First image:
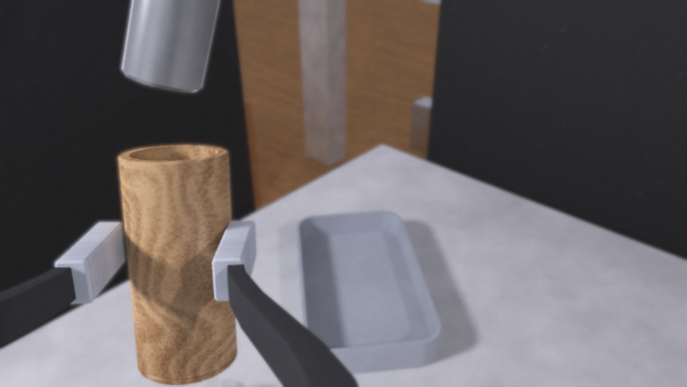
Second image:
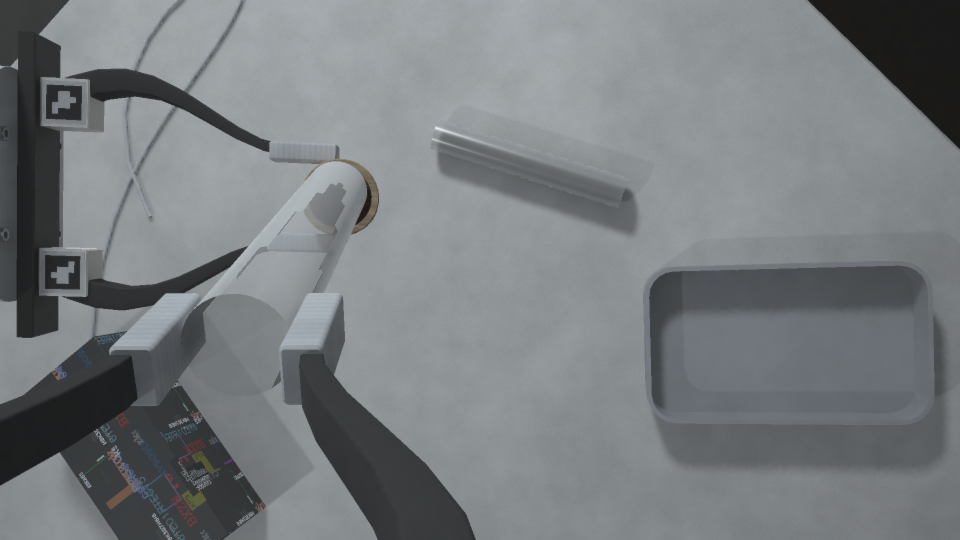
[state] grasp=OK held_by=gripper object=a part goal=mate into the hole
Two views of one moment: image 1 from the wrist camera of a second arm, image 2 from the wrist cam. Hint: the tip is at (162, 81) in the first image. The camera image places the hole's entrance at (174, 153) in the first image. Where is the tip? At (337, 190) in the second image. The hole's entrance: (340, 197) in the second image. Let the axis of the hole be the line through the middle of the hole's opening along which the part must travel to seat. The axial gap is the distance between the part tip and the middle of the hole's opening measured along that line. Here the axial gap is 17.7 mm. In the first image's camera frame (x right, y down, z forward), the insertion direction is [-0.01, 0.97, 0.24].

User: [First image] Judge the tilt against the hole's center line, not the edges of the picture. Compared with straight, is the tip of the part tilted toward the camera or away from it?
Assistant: The tip is tilted 9° away from the camera.
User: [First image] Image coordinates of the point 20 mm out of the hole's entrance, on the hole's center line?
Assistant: (169, 71)
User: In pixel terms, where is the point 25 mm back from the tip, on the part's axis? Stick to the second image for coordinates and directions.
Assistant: (325, 208)
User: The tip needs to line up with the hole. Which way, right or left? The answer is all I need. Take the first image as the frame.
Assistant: right
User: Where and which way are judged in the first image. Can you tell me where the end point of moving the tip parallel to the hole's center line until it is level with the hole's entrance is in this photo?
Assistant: (167, 153)
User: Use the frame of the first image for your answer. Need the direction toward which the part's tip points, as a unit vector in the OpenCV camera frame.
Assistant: [-0.28, 0.91, 0.30]
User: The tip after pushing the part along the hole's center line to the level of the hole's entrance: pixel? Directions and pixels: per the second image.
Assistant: (340, 192)
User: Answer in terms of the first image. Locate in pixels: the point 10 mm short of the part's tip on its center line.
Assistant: (169, 40)
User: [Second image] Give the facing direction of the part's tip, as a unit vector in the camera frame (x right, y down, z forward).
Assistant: [-0.04, -0.32, 0.95]
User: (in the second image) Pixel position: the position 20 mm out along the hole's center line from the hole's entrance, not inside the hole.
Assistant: (337, 195)
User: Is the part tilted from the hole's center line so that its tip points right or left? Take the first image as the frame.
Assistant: left
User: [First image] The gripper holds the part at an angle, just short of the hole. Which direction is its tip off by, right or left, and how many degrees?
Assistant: Left, 13 degrees
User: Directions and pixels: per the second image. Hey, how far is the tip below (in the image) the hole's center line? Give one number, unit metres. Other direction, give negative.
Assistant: -0.0018
